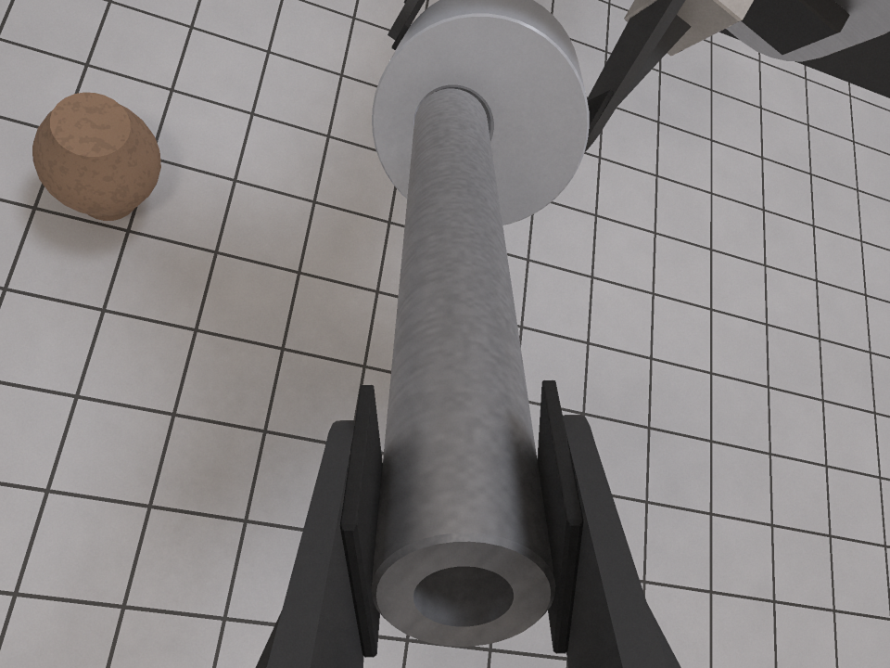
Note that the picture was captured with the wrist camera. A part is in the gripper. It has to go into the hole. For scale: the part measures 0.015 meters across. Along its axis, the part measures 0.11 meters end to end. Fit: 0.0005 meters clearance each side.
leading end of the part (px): (450, 125)
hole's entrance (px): (453, 125)
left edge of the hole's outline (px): (417, 116)
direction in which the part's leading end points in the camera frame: [0.00, -0.58, 0.81]
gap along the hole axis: 6.6 mm
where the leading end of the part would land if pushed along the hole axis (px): (453, 115)

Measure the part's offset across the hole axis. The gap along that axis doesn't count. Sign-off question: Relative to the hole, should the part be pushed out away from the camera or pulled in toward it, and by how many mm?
Out away from the camera, 2.2 mm

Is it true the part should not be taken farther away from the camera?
No

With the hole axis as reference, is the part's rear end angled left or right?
right

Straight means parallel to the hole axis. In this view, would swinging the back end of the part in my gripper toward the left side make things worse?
No
